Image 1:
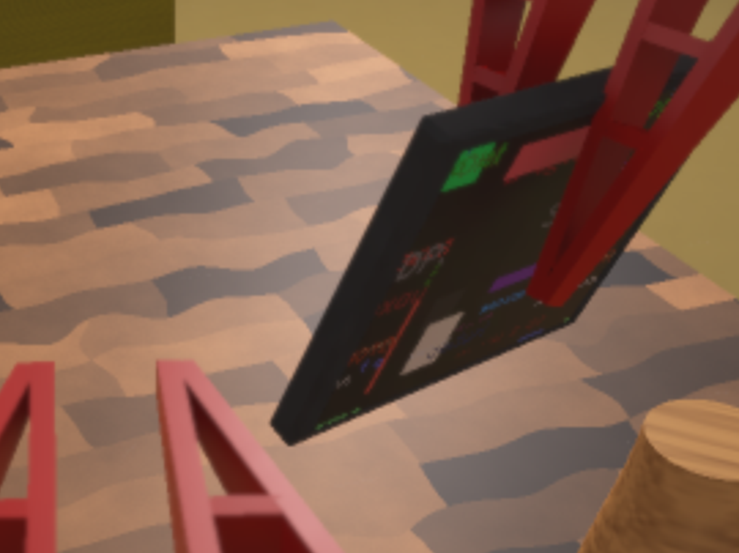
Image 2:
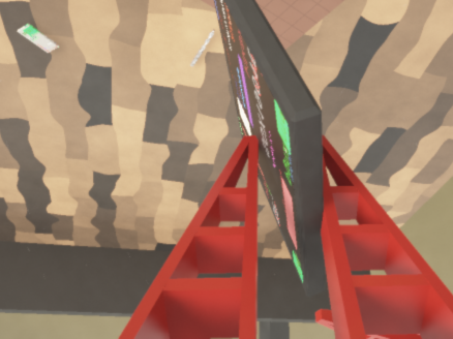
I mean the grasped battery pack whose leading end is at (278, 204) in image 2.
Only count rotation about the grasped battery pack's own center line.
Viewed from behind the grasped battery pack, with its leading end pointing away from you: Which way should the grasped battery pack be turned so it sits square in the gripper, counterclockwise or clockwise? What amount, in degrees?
19° clockwise
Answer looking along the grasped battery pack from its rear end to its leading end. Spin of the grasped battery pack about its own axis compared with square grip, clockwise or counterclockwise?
Counterclockwise
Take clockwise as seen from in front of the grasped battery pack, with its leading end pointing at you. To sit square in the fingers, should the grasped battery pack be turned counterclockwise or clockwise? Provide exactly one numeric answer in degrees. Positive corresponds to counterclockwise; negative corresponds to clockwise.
19
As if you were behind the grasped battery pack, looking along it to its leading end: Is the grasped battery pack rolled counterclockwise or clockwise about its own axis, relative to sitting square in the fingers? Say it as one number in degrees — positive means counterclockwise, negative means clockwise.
19
